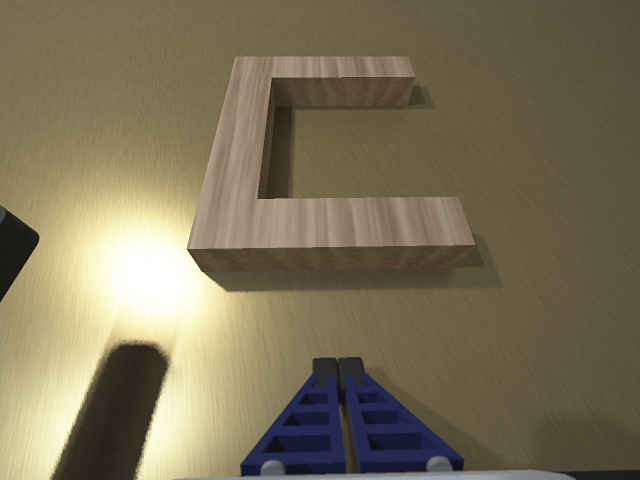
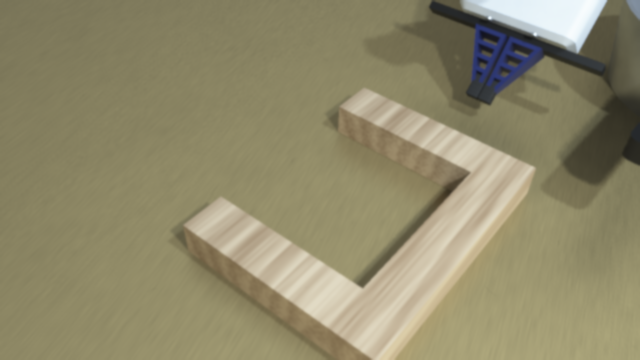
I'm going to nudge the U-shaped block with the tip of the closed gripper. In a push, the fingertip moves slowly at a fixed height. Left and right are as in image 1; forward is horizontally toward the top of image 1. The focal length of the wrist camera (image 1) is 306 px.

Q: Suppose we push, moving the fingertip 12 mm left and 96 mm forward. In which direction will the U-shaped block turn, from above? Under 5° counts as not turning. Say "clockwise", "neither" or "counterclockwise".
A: neither
